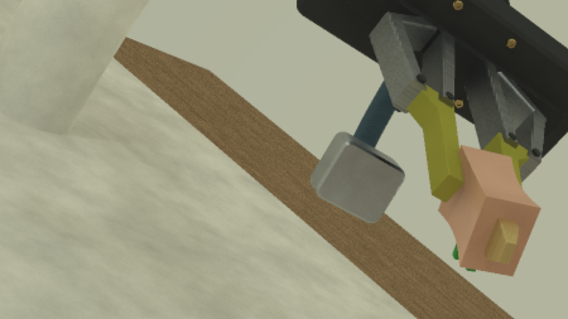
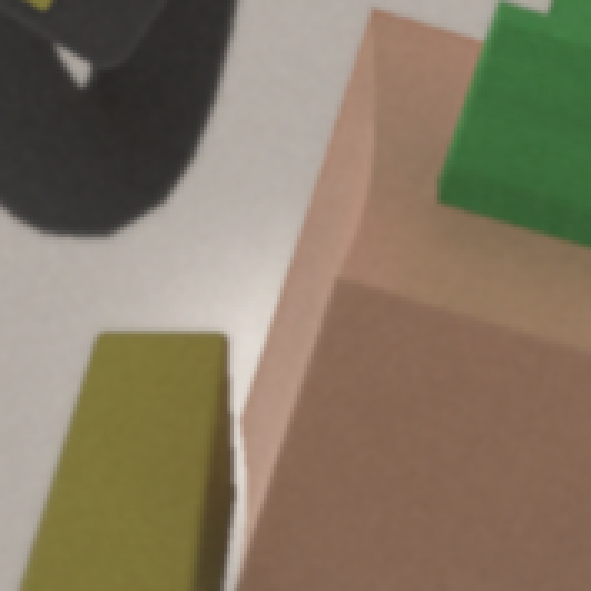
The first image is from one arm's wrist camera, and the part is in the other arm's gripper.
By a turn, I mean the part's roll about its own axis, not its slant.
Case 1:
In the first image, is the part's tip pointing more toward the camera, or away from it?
toward

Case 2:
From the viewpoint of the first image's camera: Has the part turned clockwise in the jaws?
no

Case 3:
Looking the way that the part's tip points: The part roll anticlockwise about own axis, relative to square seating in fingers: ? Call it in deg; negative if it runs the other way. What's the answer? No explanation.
-18
